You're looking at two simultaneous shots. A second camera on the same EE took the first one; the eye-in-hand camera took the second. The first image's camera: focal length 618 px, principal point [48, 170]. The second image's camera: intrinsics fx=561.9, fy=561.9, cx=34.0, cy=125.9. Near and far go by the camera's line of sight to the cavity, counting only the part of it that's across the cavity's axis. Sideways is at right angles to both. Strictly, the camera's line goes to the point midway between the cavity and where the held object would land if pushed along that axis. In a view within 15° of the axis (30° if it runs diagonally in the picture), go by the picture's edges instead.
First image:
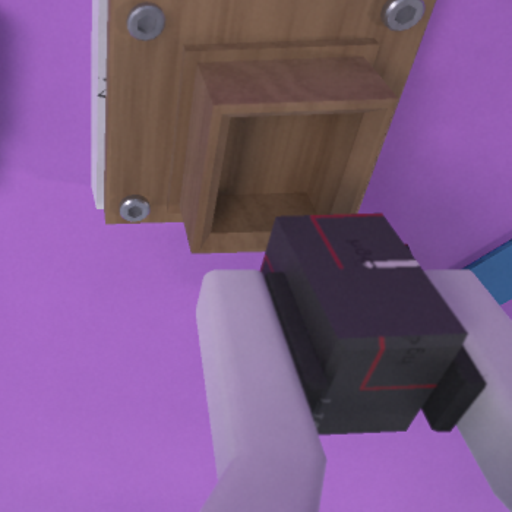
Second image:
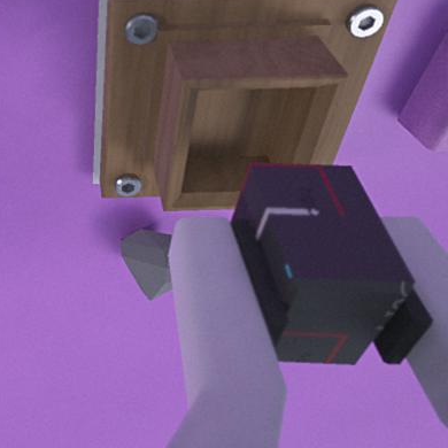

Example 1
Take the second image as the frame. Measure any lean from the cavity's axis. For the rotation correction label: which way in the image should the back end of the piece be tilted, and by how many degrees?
Right, 3°

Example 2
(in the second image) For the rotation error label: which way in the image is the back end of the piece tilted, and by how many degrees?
Left, 3°

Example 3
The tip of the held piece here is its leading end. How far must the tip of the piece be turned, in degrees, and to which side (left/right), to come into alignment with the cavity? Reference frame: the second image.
3 degrees, left

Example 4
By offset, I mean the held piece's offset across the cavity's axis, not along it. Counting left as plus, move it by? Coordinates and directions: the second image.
1 mm

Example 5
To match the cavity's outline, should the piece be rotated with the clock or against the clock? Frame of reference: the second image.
against

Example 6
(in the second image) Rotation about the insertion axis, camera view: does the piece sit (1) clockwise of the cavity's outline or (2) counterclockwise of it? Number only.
1

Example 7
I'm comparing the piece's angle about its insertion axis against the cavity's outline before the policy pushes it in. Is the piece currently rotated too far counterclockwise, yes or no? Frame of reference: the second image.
No.

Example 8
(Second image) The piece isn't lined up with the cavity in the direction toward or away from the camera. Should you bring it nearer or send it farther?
Farther

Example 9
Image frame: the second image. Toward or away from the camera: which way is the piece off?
Toward the camera

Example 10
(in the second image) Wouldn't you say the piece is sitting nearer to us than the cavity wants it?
Yes
